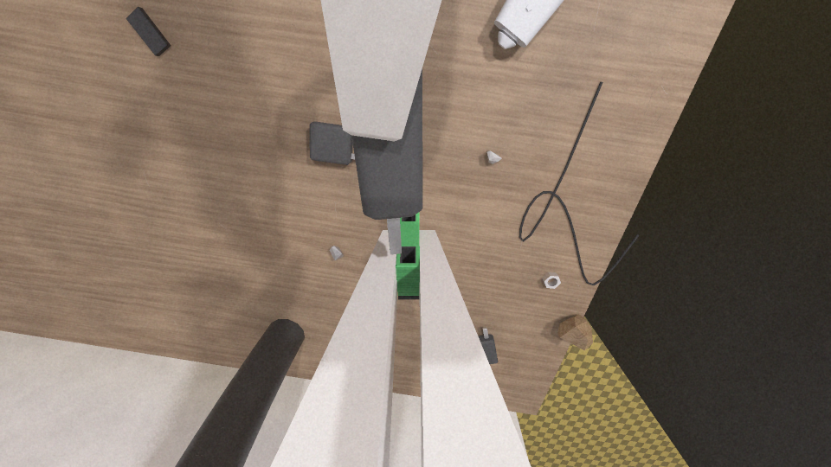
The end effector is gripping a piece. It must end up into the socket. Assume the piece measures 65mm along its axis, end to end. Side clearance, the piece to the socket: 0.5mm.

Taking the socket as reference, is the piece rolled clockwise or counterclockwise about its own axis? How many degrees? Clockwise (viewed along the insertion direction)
8° counterclockwise
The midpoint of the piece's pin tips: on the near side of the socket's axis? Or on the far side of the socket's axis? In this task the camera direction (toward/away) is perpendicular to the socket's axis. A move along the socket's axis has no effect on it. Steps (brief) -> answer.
Leading end at [392, 230], socket at [408, 233]
Gap along the axis ≈ 5.5 mm
Pushed straight in, it lands at [393, 240]
Its miss has a component of 5.9 px to the near side
Scale that way ≈ 1.83 px/mm
Offset = 5.9 / 1.83 = 3.2 mm
So: Near side
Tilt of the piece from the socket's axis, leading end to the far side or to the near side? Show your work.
If it were straight, the piece would be seen about 44° from end-on
It's seen about 53° from end-on
Its back end leans 53 - 44 = 9° to the far side, so its leading end points to the near side
So: Near side
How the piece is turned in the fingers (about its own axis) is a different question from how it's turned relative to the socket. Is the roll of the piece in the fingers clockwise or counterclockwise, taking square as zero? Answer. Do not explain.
Counterclockwise
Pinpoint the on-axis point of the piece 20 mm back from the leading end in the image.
[389, 184]
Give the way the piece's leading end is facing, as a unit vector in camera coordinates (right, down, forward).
[0.02, 0.79, 0.62]
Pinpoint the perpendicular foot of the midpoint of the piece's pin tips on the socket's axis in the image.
[408, 223]
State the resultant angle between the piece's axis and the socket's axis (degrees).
8
